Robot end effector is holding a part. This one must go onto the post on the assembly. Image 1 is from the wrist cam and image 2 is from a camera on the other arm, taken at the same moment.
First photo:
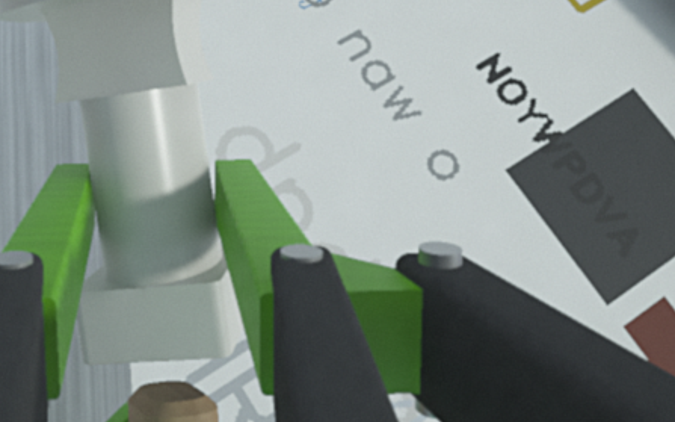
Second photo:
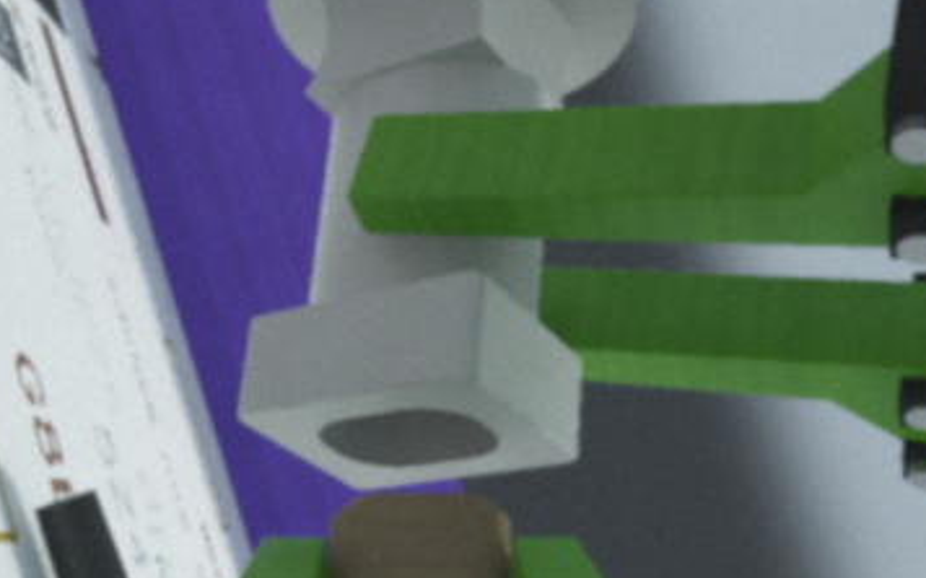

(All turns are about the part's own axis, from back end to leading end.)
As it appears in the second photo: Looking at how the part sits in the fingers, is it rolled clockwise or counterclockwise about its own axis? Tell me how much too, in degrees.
counterclockwise, 14.1°
